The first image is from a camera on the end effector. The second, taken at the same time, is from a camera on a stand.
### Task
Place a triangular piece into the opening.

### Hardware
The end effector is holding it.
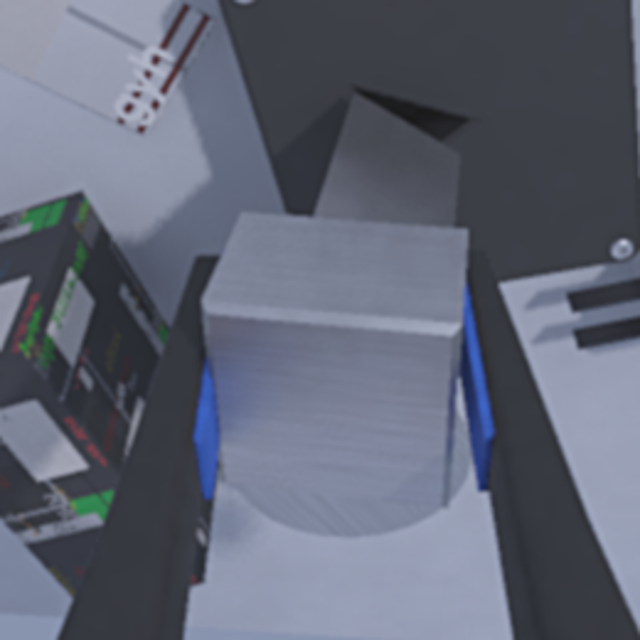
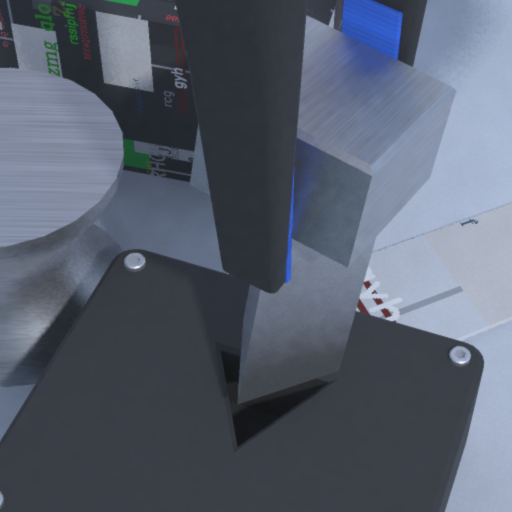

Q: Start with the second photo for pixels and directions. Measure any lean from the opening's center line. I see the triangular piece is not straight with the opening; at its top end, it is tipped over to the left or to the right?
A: It is tipped to the right.

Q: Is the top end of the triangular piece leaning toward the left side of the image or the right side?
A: Right side

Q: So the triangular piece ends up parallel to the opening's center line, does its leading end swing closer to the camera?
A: No

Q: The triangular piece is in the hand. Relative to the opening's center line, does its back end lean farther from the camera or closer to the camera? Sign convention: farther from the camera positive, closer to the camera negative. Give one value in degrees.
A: +6.1

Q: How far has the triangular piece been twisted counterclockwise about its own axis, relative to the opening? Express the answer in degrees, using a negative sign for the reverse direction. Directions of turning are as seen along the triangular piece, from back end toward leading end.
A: -11.9

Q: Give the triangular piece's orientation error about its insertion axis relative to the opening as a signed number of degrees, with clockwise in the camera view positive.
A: 11.9°

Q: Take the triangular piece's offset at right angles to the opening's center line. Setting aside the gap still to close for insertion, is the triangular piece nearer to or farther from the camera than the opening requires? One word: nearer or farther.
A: farther

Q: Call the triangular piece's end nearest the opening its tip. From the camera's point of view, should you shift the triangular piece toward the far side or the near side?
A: The near side

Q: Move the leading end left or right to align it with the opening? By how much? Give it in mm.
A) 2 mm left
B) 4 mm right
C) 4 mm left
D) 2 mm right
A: A

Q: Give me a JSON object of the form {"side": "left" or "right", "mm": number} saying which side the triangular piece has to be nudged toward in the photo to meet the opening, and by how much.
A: {"side": "left", "mm": 2}
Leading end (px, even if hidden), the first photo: (390,146)
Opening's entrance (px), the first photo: (401,135)
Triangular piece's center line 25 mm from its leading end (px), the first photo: (374,218)
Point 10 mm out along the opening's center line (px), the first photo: (405,163)
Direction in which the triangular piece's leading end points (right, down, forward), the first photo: [0.15, -0.50, 0.85]
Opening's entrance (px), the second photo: (262,389)
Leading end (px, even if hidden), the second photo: (272,367)
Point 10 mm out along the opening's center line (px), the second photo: (262,360)
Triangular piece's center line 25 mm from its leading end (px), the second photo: (292,279)
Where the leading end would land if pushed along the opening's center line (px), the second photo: (272,382)
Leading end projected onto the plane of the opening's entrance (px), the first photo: (388,132)
